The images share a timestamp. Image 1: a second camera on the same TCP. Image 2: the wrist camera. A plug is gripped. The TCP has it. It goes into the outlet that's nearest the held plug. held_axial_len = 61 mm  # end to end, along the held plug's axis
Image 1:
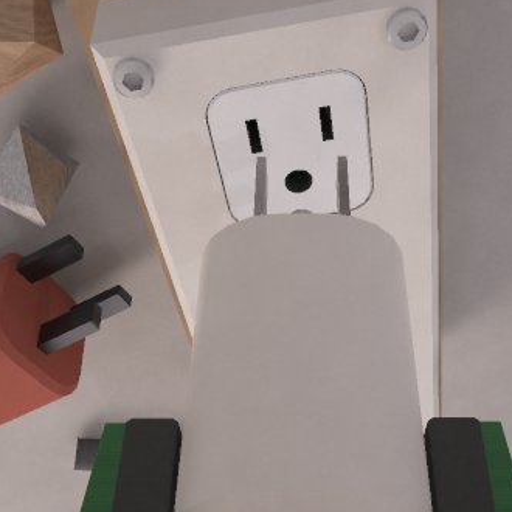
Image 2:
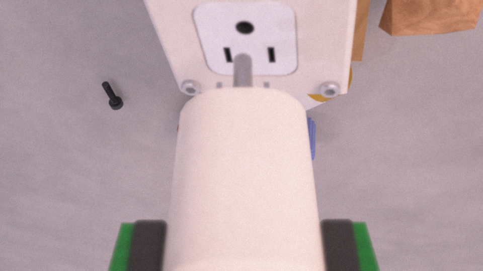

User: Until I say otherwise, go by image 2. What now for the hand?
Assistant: Swing the plug's tail end 5.8° left and 8.9° away from the camera, pivoting on its tip. Turn it 6.8° counterclockwise, as seen from its tail end. Then slide it straight in.
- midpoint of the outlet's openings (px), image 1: (294, 154)
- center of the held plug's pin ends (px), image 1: (301, 192)
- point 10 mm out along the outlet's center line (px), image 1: (300, 187)
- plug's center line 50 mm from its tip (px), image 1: (303, 475)
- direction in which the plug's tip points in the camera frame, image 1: [0.00, -0.78, 0.63]
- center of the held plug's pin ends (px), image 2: (242, 75)
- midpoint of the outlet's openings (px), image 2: (247, 42)
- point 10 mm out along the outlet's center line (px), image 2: (243, 70)
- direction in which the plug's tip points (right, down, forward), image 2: [0.00, -0.78, 0.63]
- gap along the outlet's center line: 11 mm
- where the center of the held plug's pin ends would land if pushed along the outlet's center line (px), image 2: (247, 43)
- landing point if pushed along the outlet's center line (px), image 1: (294, 154)
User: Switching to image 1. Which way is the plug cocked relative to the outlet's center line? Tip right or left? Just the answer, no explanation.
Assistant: right
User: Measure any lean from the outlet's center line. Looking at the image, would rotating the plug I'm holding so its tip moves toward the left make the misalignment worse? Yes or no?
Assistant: No
